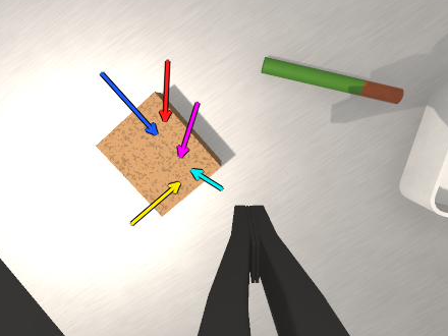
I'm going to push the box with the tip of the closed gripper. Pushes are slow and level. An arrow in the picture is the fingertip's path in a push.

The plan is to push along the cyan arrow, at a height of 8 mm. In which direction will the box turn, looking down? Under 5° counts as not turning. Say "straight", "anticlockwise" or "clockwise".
straight
